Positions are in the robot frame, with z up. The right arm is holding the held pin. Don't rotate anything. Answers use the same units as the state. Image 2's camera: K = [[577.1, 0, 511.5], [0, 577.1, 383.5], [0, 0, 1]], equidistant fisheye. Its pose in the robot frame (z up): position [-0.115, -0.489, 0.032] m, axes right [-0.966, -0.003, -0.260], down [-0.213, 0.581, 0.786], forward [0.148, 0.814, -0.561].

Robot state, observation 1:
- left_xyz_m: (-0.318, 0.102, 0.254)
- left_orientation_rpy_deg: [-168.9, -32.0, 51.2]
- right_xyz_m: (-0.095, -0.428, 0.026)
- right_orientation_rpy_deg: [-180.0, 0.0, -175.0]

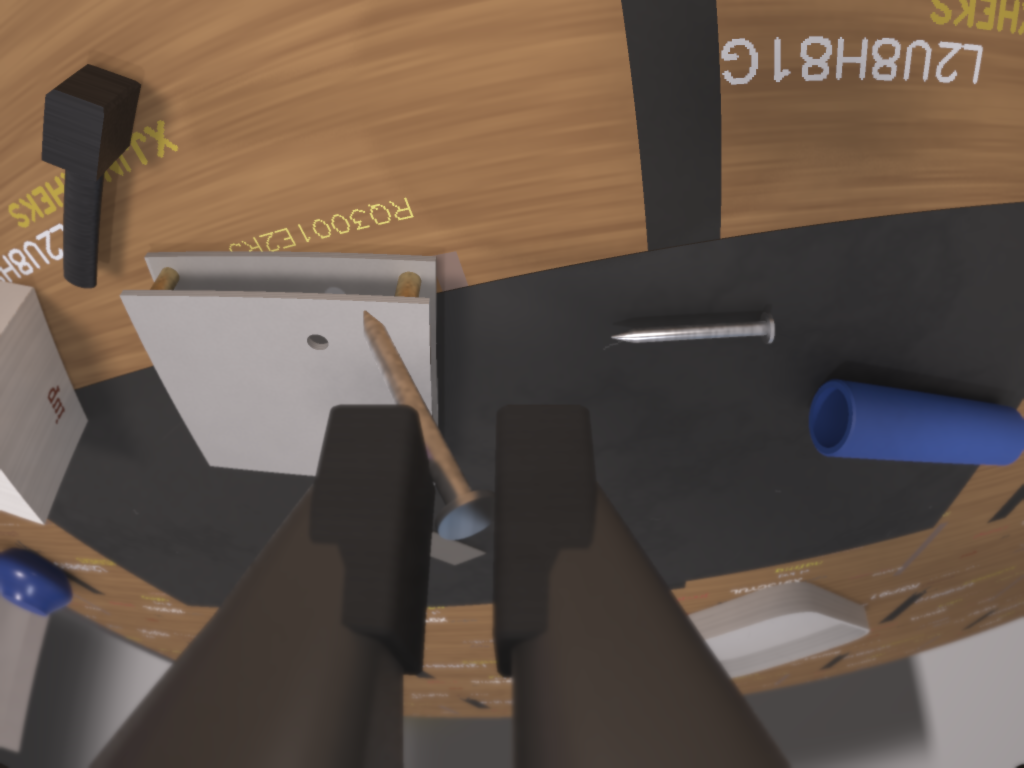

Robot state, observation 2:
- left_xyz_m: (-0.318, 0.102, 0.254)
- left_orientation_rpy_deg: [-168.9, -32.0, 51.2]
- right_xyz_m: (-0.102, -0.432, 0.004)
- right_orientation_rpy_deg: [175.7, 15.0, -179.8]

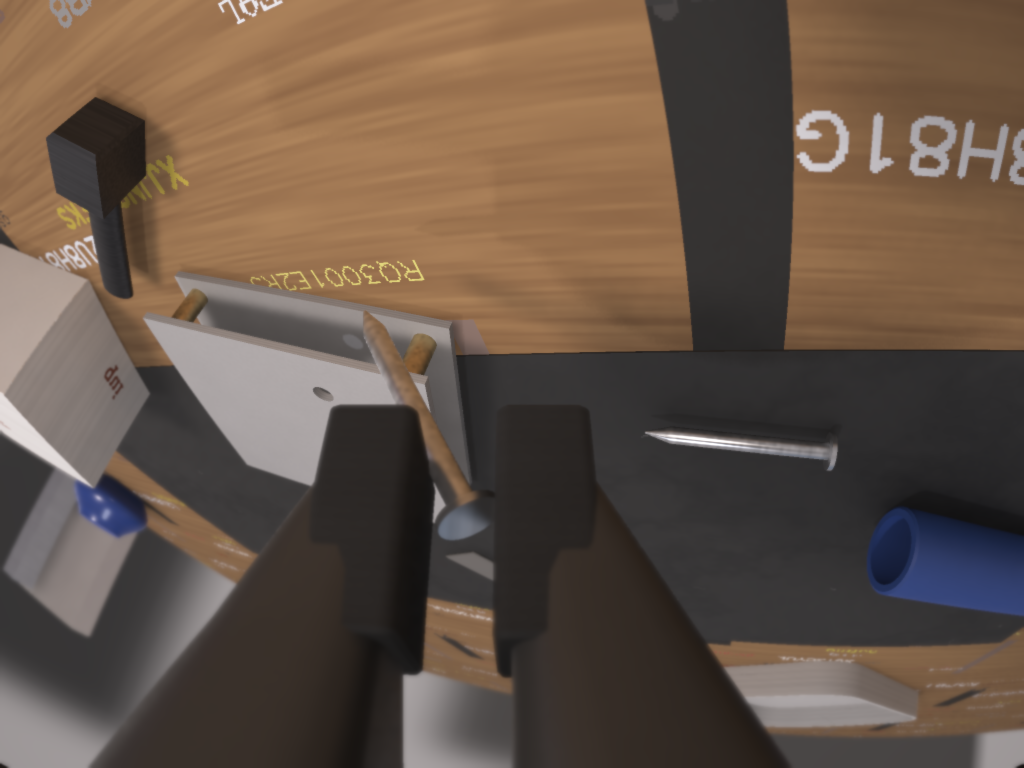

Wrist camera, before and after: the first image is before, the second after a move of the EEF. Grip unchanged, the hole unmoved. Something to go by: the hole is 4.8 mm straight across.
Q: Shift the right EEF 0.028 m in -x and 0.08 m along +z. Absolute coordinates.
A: (-0.130, -0.432, 0.084)
